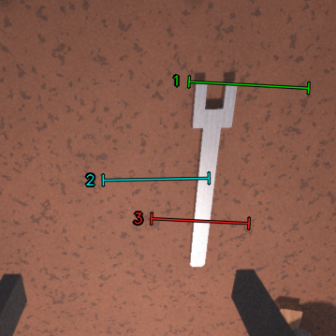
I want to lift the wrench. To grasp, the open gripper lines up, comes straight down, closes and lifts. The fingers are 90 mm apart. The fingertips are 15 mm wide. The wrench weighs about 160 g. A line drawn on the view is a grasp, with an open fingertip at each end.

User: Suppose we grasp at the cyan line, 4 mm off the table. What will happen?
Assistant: A finger hits the wrench on the way in.
